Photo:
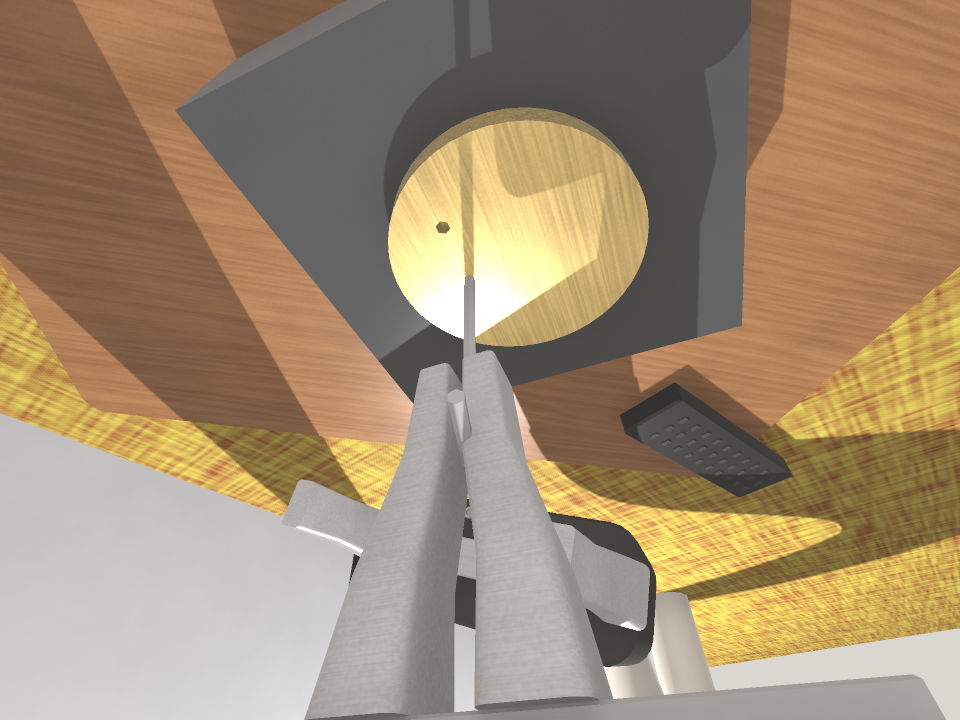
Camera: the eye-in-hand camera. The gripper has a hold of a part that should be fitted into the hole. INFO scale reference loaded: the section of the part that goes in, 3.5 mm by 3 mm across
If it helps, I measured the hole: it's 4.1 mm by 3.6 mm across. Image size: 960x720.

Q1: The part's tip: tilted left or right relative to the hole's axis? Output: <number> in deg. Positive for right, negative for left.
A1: 0
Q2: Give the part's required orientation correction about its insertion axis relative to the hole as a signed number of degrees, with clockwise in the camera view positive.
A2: -16°
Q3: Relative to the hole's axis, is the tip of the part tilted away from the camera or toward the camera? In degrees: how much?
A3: 0°
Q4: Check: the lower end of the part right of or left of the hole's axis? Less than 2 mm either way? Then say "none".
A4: right
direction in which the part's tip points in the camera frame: [-0.02, -0.73, 0.68]
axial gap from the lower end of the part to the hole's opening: 0.9 mm
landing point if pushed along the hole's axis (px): (469, 277)
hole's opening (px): (442, 227)
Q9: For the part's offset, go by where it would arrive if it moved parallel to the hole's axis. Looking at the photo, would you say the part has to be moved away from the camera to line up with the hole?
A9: No
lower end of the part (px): (469, 278)
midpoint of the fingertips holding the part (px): (466, 380)
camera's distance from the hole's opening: 13.5 cm
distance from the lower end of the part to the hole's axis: 18.5 mm
